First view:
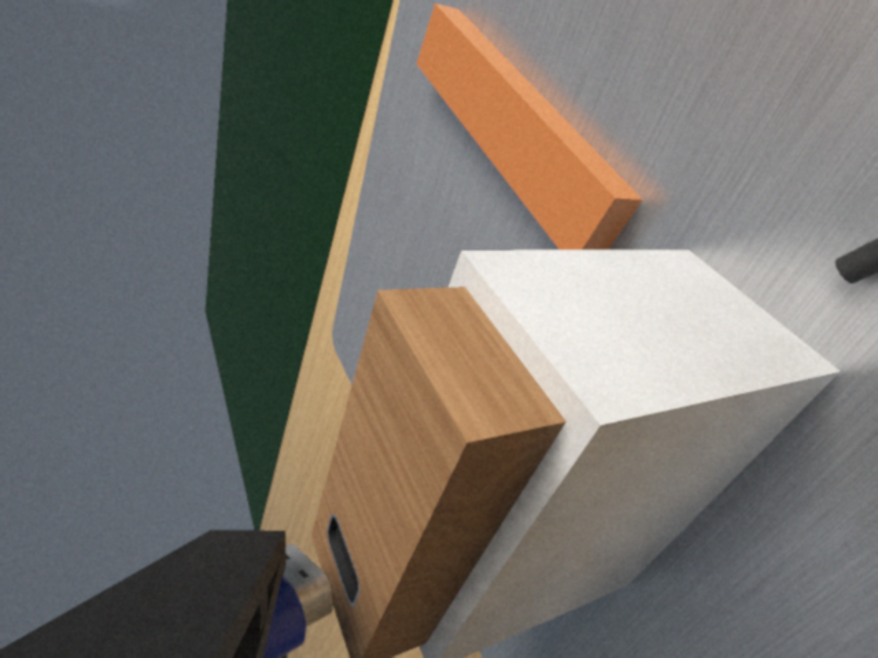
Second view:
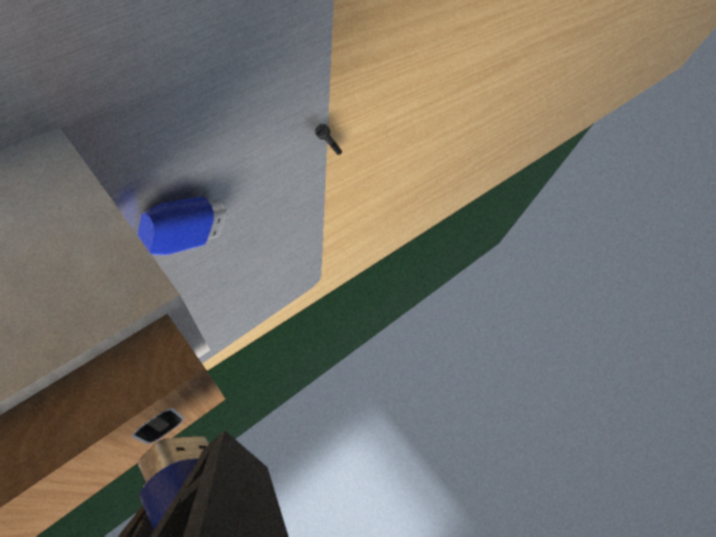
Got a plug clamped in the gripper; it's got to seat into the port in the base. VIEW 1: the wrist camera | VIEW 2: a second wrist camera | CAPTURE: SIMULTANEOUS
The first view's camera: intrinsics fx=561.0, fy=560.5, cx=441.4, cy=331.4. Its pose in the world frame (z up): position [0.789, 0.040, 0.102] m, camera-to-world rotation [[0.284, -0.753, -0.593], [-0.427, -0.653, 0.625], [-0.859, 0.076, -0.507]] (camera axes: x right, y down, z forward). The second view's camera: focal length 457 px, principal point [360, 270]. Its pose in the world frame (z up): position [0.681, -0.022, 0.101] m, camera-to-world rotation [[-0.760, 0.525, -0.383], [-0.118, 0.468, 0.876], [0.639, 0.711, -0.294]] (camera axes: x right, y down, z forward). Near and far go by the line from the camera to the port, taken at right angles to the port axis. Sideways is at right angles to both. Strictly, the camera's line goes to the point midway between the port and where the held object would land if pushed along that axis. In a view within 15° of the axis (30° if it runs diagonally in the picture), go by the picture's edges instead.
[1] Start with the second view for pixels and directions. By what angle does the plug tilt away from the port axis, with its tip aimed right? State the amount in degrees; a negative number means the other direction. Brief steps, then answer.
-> Tip at [173, 449]
10 mm back along its center line: [194, 491]
If it were straight, that would be at [199, 491]
The difference has a component of 4.2 px left
At about 5.84 px/mm, that's 4.2 / 5.84 = 0.7 mm
Its tail end leans asin(0.7 / 10) = 4° that way, so its tip points right
Answer: 4

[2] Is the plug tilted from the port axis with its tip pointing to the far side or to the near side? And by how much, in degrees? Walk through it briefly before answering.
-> If it were straight, the plug would be seen about 76° from end-on
It's seen about 65° from end-on
Its tail end leans 76 - 65 = 11° to the near side, so its tip points to the far side
Answer: 11° to the far side

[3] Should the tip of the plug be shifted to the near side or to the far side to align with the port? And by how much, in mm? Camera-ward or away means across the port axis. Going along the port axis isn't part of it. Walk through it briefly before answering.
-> The second view: tip at [173, 449], port at [159, 426]
The first view: tip at [311, 577], port at [342, 558]
Let g be the gap along the axis, d the offset away from the second view's camera, and s the offset to the right in the second view
s ≈ -0.1 mm
In the second view it looks 5.4 mm out along the axis: 0.96 g + 0.29 d = 5.4
In the first view it looks 1.4 mm across the axis (down is positive): -0.95 d + 0.31 s = 1.4
Solving: g = 6.1 mm, d = -1.5 mm
Answer: 1.5 mm to the far side

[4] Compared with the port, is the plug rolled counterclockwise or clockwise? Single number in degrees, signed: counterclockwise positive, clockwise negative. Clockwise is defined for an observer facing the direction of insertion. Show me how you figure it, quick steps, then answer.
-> Across its tip, its midline runs from [161, 462] to [185, 436]
Matched to the port, that would run from [155, 461] to [190, 437]
So it's rolled about 30° counterclockwise
Answer: 30
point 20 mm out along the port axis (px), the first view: [224, 593]
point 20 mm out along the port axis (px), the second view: [210, 508]
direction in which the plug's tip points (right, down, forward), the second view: [-0.61, -0.63, 0.48]
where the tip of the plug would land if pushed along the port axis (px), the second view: [158, 425]
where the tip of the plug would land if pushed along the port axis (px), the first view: [345, 566]

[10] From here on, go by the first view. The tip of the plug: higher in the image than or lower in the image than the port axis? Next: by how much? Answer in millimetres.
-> 1.4 mm lower

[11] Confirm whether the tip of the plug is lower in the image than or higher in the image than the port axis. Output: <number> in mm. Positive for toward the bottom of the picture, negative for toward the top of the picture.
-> 1.4
